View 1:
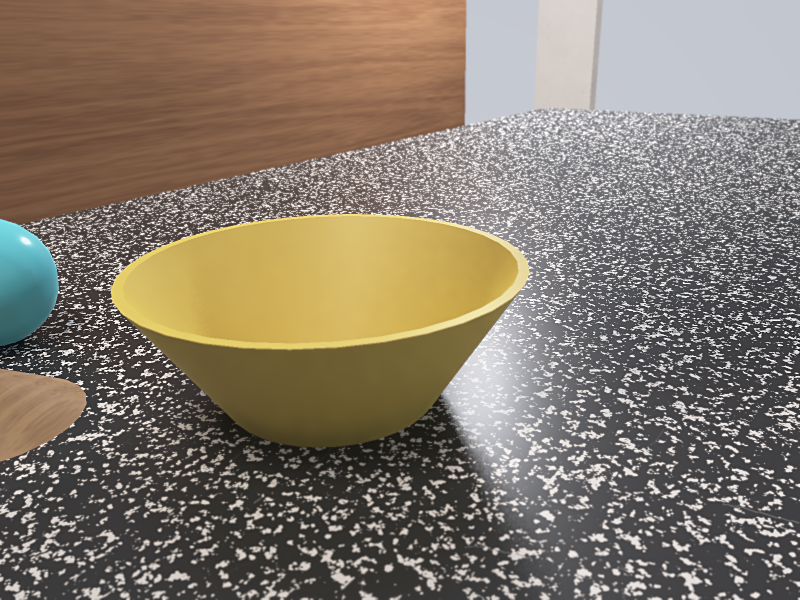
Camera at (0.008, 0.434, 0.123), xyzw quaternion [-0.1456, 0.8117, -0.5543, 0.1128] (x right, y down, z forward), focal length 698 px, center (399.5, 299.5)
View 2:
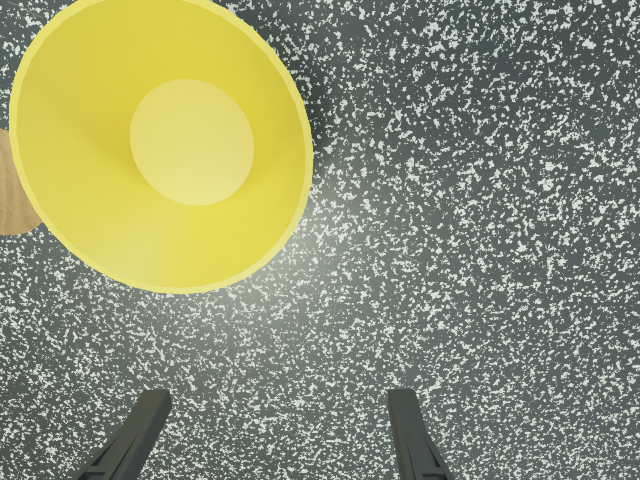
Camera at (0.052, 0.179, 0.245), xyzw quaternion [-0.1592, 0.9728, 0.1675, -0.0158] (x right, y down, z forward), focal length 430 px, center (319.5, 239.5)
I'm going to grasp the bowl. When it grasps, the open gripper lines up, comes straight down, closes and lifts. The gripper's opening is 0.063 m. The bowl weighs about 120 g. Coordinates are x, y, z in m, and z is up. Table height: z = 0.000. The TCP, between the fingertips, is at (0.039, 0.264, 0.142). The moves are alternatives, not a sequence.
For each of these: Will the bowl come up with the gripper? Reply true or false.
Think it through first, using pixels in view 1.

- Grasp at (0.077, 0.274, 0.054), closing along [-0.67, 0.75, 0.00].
Open fingertips: (347, 271) and (426, 352)
Their height above the table: 0.054 m
Way in: clear.
Between the pads: nothing. They close 0.005 m short of it.
Answer: false

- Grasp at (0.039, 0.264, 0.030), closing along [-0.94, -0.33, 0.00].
Open fingertips: (409, 391) and (640, 390)
Their height above the table: 0.030 m
Way in: a finger hits the bowl at (403, 335).
Answer: false
